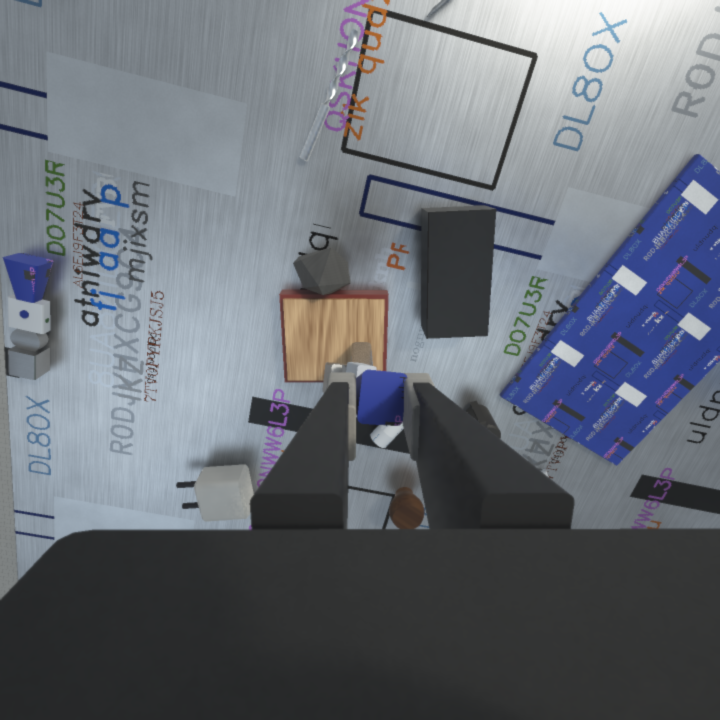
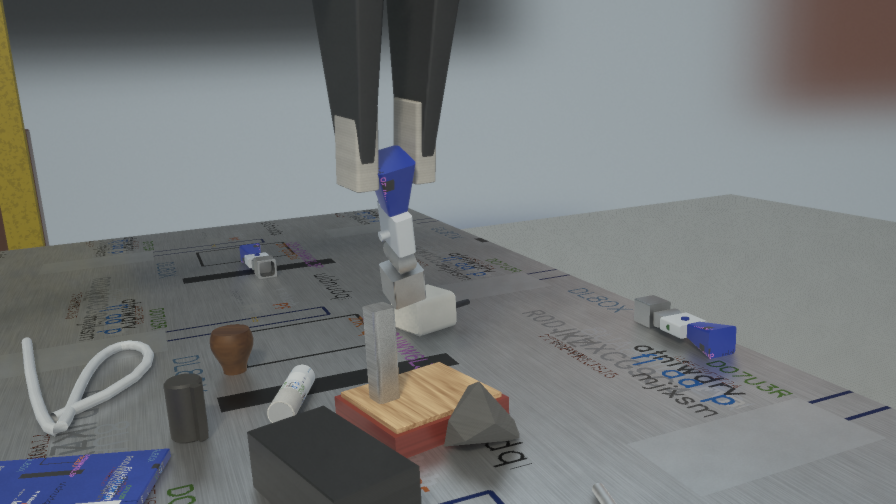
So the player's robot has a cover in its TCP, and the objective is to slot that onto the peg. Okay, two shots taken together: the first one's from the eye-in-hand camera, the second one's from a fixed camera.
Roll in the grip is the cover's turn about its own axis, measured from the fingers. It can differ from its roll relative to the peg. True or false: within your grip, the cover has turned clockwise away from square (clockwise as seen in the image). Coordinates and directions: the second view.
True
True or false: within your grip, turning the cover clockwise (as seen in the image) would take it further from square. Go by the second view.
True
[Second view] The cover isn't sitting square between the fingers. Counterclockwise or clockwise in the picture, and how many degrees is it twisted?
Clockwise, 6°
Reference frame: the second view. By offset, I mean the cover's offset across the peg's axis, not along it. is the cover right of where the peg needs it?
yes
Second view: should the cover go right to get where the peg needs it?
no
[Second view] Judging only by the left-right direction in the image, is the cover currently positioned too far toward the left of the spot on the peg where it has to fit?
No
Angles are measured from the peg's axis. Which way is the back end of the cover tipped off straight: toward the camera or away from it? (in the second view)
The back end is tipped toward the camera.
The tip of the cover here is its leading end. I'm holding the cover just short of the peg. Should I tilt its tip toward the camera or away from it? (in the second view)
Toward the camera.
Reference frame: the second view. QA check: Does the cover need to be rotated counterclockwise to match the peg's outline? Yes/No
Yes
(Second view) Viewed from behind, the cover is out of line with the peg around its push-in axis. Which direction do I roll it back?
Counterclockwise
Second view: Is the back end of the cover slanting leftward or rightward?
It slants leftward.
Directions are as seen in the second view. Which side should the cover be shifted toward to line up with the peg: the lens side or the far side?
the lens side
